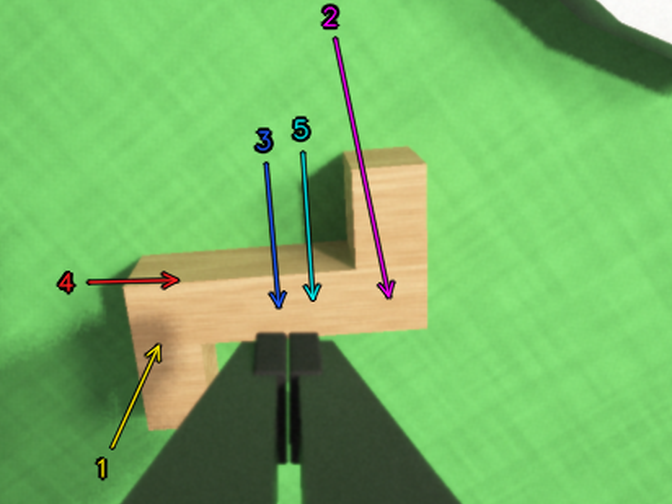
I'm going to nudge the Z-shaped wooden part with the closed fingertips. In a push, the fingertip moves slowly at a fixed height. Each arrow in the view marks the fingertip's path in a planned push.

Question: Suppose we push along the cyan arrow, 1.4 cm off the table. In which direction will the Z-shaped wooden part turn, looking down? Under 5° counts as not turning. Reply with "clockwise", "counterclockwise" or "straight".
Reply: clockwise
